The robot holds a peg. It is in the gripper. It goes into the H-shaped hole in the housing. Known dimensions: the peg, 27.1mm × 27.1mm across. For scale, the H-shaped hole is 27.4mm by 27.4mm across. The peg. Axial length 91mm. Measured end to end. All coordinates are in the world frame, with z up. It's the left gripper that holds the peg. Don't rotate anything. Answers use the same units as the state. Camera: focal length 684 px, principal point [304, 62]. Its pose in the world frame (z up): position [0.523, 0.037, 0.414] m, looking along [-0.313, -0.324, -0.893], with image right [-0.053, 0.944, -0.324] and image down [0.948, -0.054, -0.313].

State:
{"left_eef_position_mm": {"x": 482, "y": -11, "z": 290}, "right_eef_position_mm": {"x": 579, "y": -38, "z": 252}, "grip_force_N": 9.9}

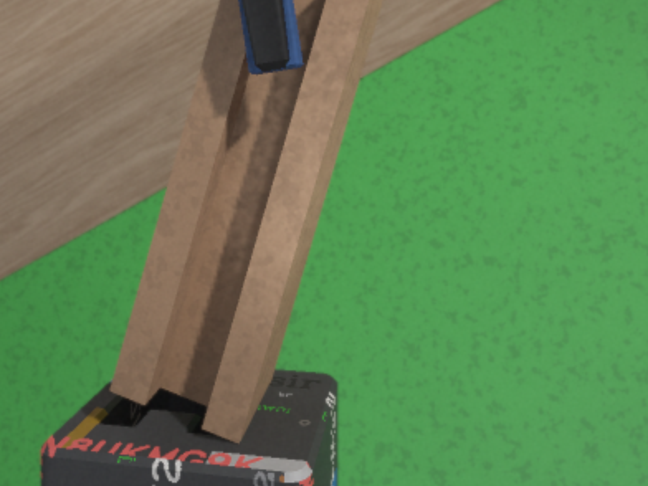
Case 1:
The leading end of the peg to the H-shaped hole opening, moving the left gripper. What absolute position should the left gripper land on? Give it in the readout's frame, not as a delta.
{"x": 485, "y": -16, "z": 286}
